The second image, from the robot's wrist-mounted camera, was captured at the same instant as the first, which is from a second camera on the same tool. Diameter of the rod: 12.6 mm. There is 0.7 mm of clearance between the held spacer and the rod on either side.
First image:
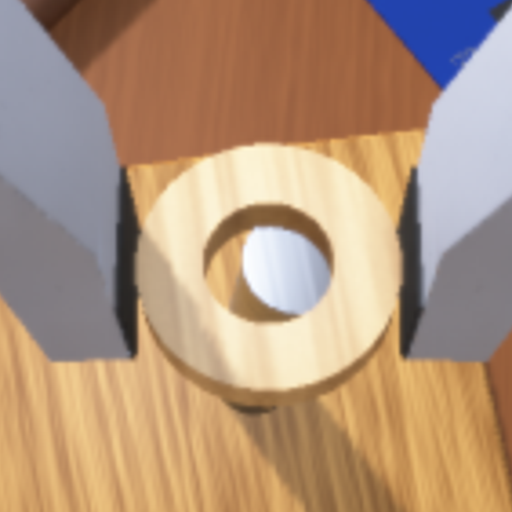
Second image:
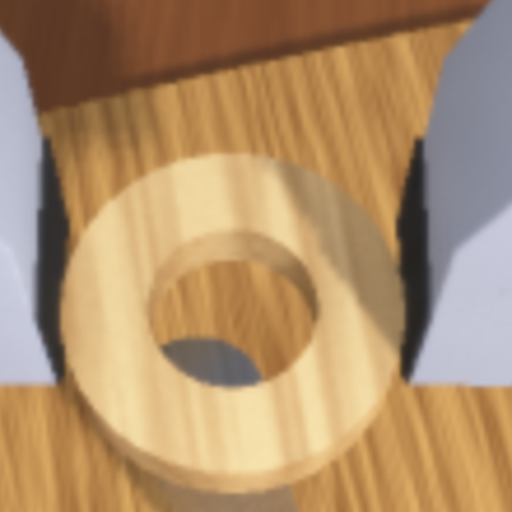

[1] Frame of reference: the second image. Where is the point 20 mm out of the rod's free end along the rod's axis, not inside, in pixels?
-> (159, 312)
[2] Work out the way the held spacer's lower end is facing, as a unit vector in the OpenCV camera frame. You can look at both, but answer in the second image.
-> [0.00, 0.18, 0.98]
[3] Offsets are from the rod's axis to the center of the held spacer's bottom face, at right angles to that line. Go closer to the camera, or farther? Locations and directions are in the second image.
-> Closer.
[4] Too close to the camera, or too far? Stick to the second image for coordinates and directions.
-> Too far.
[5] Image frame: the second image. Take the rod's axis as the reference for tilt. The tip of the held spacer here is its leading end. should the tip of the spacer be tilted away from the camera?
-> no
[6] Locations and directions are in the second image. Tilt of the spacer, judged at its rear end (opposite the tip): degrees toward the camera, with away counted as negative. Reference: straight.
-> 5°
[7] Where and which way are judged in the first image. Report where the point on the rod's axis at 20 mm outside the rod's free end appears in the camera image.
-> (324, 194)
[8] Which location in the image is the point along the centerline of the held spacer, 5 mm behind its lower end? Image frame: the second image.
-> (232, 314)
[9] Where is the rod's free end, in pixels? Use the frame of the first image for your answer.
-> (297, 262)
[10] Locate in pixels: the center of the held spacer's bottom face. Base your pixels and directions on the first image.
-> (268, 285)
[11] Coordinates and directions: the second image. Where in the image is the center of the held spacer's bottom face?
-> (232, 334)
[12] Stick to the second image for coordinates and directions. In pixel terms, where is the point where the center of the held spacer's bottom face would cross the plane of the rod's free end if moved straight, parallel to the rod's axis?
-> (238, 353)
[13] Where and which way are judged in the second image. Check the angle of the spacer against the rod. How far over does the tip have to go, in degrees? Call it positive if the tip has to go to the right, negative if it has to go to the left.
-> +5°
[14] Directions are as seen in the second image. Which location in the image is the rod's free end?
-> (194, 402)
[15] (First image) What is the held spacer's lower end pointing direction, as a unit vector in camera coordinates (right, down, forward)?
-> [0.00, 0.18, 0.98]
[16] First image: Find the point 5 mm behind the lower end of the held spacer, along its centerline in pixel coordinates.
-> (268, 267)
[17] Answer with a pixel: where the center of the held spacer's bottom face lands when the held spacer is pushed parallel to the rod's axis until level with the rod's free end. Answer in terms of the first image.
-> (264, 297)
